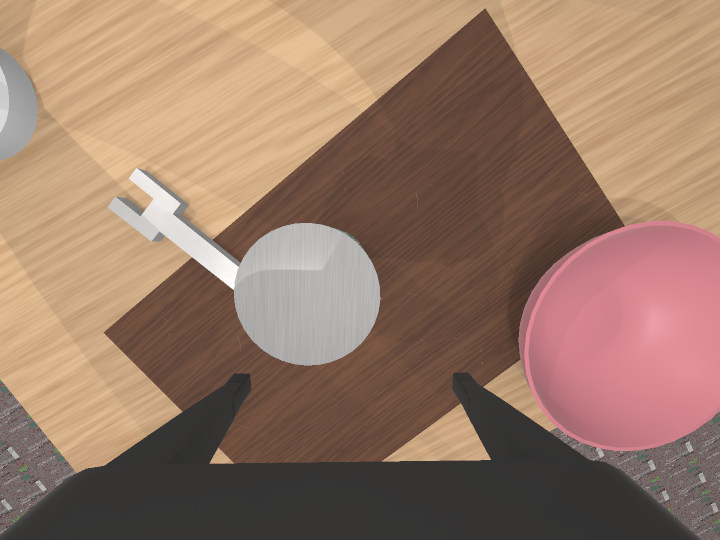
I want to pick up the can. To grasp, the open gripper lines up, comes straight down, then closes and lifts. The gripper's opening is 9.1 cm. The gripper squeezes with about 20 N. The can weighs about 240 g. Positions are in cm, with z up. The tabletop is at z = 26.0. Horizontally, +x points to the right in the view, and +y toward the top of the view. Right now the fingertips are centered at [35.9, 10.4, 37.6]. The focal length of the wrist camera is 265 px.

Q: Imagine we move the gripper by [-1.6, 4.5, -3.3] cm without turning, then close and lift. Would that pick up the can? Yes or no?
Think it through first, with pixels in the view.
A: Open fingertips: [240, 272] and [405, 273]
Their height above the table: 8.3 cm
Way in: clear.
The fingers overlap it by 5.1 cm from their tips.
Width at the pads: 5.2 cm
Once gripped, the pads press on it head-on.
Weight: about 240 g
Center of mass: [326, 271], 0.3 cm horizontally from the middle of where it's gripped
The pads can hold that.
Answer: Yes
